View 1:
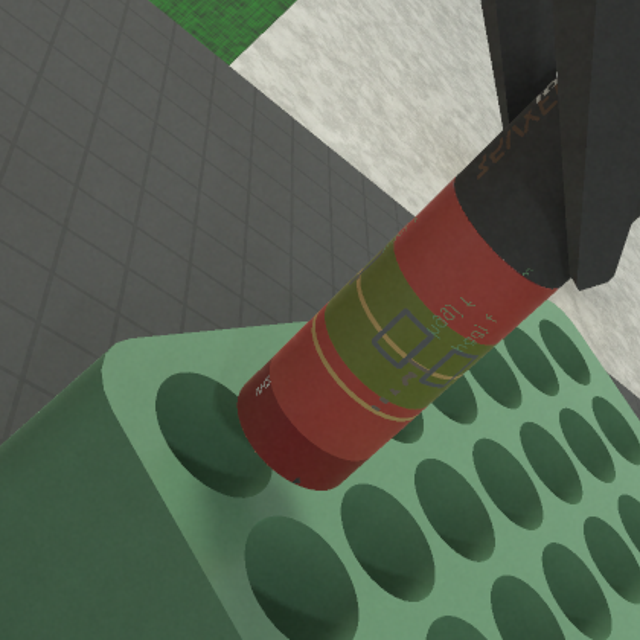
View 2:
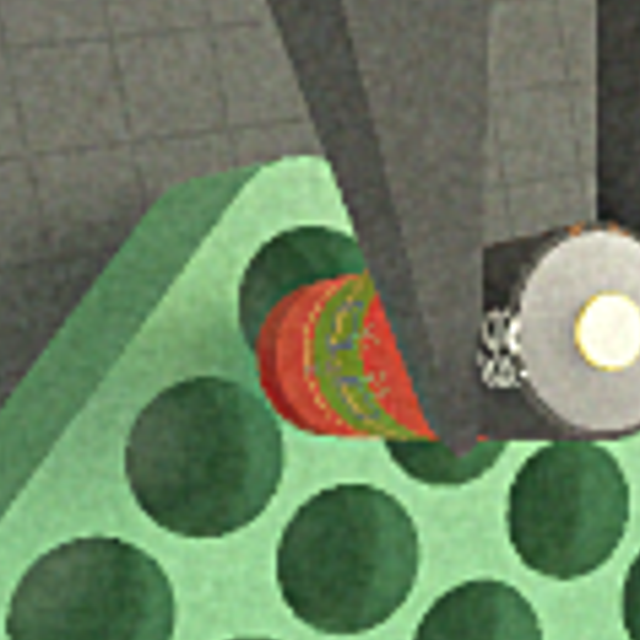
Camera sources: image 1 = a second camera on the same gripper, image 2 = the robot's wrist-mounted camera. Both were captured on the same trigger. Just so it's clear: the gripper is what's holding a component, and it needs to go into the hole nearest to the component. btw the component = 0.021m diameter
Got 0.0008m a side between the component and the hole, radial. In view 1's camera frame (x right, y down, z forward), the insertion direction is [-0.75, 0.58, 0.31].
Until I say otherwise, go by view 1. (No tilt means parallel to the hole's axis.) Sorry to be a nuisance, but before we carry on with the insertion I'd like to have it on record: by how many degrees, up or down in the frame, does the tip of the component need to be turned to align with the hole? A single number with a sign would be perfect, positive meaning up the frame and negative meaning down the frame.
+4°
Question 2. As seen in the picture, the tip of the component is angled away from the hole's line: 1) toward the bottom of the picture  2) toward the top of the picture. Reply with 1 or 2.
1
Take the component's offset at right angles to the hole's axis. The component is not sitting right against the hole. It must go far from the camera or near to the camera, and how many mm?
Near to the camera, by 1.3 mm.
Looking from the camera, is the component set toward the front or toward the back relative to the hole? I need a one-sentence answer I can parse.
It is set toward the back.
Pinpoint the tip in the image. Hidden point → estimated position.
[292, 434]
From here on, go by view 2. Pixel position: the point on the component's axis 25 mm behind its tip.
[406, 352]
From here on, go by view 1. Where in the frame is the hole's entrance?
[216, 433]
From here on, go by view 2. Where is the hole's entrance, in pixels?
[314, 305]
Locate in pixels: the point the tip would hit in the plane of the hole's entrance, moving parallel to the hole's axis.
[304, 357]
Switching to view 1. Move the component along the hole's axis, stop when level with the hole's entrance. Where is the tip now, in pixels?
[250, 467]
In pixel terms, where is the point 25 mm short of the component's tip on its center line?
[400, 333]
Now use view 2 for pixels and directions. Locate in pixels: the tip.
[329, 360]
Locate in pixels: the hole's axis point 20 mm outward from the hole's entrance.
[371, 307]
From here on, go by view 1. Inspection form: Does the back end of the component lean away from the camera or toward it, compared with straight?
The back end leans 2° toward the camera.
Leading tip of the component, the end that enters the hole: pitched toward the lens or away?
Away
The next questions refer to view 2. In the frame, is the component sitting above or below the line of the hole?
Below
